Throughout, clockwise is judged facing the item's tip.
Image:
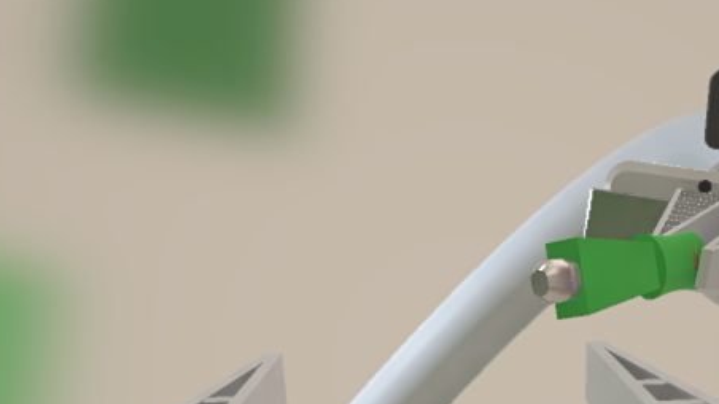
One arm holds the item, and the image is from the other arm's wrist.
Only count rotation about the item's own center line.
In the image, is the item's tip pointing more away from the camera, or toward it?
Toward

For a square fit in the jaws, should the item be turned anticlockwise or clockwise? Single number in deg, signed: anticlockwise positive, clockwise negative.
-20

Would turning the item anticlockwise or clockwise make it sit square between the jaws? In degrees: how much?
20° clockwise
